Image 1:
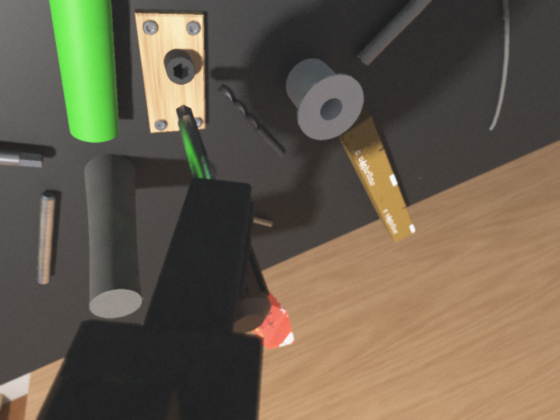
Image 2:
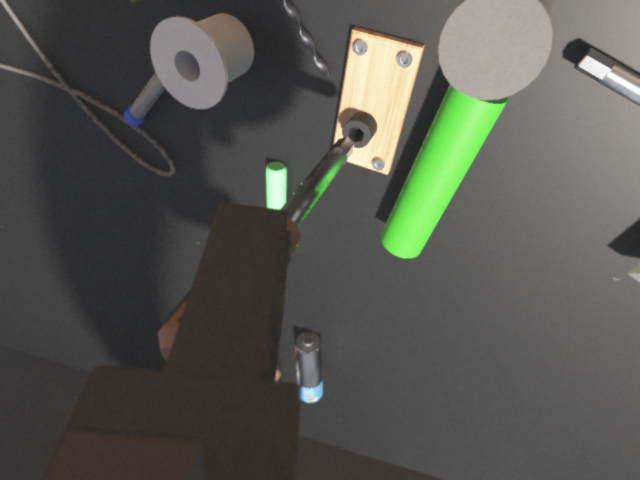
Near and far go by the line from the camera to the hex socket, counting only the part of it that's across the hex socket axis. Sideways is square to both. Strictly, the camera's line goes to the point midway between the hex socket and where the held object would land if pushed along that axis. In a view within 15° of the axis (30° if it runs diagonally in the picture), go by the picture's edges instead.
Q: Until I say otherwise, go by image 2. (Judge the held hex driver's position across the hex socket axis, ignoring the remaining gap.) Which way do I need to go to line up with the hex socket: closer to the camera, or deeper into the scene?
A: Deeper into the scene.
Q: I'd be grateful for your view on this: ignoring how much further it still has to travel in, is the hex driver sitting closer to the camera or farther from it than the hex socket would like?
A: closer
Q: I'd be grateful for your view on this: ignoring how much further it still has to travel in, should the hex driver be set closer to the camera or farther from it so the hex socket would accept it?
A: farther
